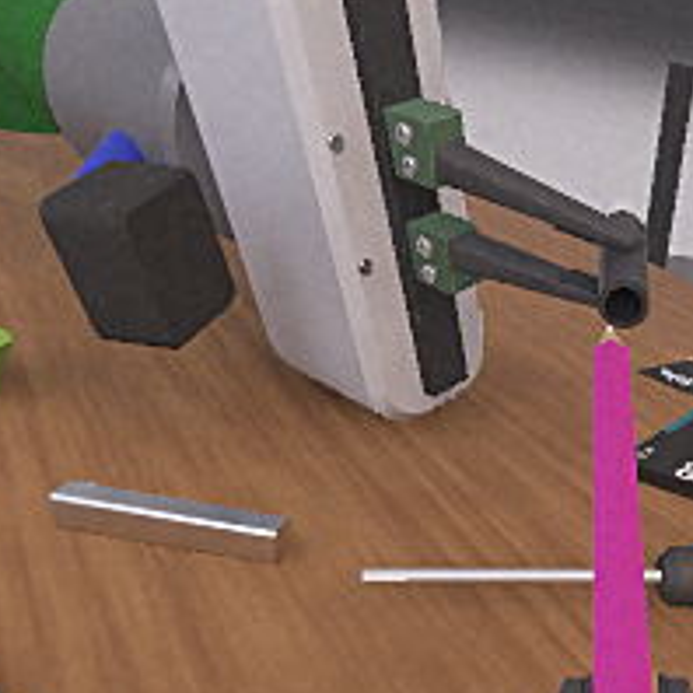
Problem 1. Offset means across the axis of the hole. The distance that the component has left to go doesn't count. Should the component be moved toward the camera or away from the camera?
away from the camera

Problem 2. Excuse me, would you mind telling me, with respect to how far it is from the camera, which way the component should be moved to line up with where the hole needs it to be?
Farther from the camera

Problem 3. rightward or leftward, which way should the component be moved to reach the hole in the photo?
rightward

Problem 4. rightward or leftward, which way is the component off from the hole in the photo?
leftward

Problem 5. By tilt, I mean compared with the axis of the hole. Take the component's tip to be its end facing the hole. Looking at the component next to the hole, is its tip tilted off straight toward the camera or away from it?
Its tip is tilted off away from the camera.

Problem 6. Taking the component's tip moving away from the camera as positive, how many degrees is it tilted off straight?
4.8°
